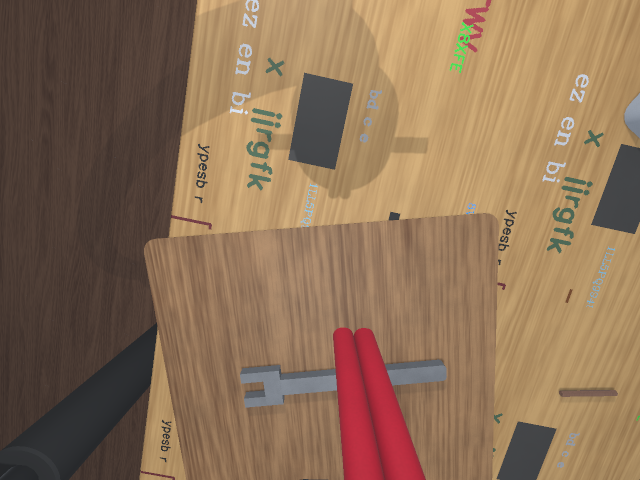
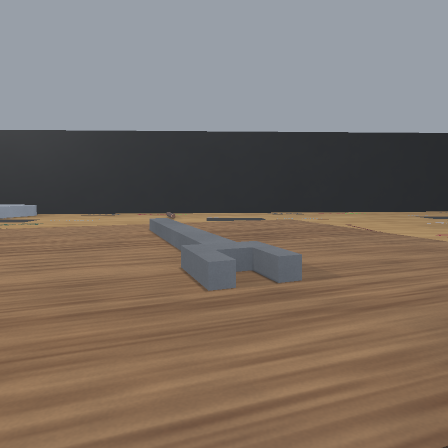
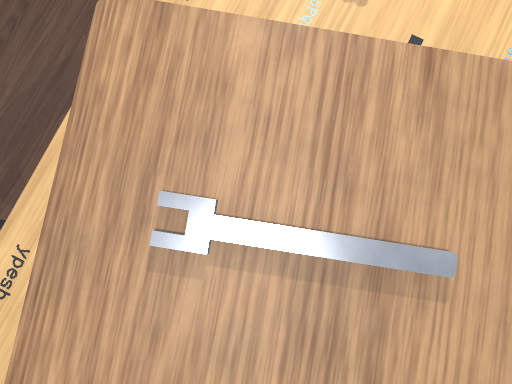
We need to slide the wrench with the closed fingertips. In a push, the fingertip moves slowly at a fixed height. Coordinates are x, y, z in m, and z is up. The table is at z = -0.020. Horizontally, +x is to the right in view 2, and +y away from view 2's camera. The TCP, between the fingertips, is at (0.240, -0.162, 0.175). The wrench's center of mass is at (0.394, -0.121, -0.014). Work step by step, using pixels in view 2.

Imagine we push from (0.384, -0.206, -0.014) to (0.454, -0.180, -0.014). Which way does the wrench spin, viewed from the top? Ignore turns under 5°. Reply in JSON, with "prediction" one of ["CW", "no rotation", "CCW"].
Center of mass: (190, 239)
Path: (154, 262) to (284, 253)
Looking along the push, its line passes 0.077 m right of the center of mass.
Pushing on the right turns it counterclockwise.
Answer: {"prediction": "CCW"}
